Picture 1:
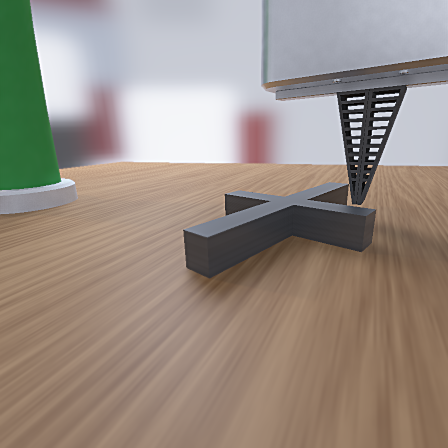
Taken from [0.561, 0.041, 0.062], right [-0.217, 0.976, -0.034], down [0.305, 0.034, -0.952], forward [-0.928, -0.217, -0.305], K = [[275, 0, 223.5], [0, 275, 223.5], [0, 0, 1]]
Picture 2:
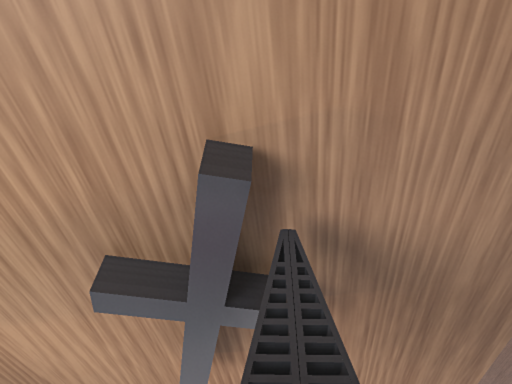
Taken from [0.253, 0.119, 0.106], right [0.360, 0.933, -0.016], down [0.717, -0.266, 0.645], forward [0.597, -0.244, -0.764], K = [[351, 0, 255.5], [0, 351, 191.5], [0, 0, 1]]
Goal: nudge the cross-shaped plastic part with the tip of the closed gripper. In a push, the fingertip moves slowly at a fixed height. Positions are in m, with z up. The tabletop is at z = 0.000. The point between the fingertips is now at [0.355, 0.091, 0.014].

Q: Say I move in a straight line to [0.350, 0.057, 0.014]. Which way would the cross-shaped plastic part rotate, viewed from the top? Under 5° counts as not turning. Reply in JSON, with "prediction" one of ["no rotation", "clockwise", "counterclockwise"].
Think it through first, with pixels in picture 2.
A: The push goes from [286, 244] to [202, 255].
In picture 2, it goes mostly left.
The center of mass is at [206, 295]. Projected to the push's height, it's at [205, 302].
The push's line passes above the center of mass.
Pushing left, above the center of mass, turns it counterclockwise.
Answer: {"prediction": "counterclockwise"}
